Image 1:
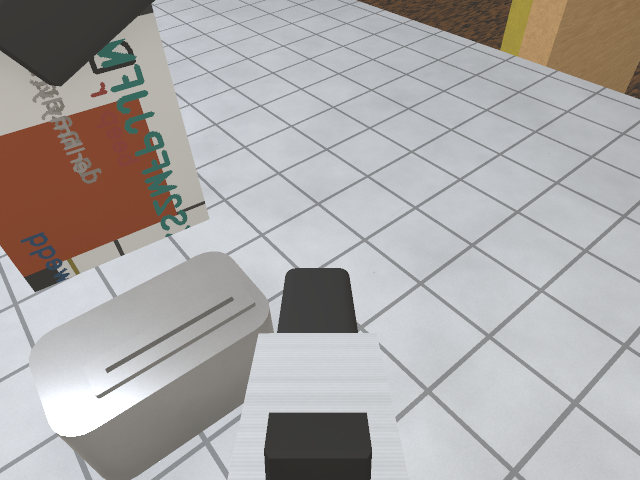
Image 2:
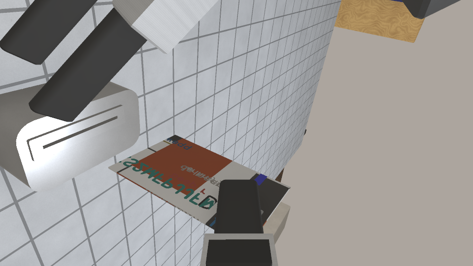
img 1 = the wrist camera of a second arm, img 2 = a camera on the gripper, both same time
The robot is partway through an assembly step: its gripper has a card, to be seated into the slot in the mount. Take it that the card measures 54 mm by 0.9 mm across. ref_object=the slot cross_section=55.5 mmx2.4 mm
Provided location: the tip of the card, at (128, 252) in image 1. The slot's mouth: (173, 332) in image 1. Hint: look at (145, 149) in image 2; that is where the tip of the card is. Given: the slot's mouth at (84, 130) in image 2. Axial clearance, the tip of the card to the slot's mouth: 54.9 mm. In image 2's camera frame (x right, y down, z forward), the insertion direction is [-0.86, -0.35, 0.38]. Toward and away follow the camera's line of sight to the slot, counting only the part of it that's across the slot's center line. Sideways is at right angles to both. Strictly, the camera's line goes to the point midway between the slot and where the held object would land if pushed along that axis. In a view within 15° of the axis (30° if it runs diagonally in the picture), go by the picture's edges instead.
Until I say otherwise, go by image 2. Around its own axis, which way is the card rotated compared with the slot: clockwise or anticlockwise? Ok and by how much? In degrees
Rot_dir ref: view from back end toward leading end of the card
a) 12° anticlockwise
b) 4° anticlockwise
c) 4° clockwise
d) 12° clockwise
c
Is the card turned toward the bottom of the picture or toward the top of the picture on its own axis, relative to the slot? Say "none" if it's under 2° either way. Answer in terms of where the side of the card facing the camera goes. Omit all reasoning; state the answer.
up
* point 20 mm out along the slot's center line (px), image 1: (159, 302)
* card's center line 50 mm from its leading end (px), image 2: (212, 183)
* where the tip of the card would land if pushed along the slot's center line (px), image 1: (173, 349)
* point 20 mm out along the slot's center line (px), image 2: (103, 141)
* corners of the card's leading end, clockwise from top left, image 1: (39, 288), (204, 219), (205, 221), (40, 290)
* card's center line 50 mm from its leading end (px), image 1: (57, 104)
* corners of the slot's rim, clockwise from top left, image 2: (42, 146), (117, 115), (117, 118), (43, 149)
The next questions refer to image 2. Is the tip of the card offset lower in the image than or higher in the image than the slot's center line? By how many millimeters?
higher, 7.4 mm
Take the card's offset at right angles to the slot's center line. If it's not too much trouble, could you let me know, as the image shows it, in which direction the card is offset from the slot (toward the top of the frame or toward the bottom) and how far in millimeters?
Toward the top of the frame, 7.4 mm
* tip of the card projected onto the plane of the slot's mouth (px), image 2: (87, 119)
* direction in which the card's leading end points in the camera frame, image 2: [-0.86, -0.35, 0.38]
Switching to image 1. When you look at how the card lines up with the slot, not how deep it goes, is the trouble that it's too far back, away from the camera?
No
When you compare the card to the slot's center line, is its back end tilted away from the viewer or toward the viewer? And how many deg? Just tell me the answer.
0°
